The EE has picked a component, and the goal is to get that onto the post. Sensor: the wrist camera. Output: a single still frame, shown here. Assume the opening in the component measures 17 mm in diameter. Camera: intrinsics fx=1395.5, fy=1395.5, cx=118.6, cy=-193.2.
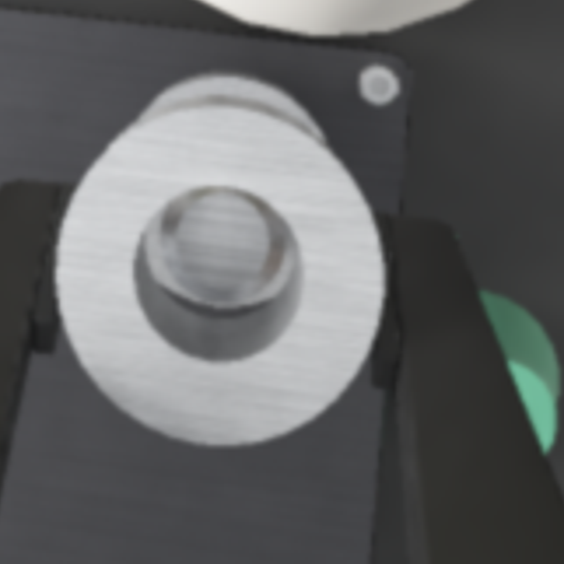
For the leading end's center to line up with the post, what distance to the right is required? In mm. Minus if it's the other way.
0
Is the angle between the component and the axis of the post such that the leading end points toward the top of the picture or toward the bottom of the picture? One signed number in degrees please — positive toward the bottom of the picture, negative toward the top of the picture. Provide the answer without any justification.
-0.1
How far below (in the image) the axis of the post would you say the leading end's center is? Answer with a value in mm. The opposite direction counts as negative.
0
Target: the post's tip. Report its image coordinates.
(222, 241)
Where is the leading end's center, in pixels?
(220, 240)
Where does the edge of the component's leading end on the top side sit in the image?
(218, 94)
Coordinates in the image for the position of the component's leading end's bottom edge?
(221, 391)
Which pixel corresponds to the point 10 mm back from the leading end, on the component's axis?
(219, 256)
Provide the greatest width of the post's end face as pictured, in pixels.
96
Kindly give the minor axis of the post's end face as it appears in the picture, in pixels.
92
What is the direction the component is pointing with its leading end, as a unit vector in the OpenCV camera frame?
[0.08, 0.14, 0.99]
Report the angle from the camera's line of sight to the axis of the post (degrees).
9.1
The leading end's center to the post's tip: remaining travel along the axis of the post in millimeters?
Can't tell exactly when looking along the axis: about 0 to 7 mm. A side view would help.
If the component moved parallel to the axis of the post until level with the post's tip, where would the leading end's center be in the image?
(220, 238)
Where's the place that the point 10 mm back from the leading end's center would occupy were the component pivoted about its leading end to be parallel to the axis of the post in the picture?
(219, 256)
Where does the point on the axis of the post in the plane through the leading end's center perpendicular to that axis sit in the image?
(222, 243)
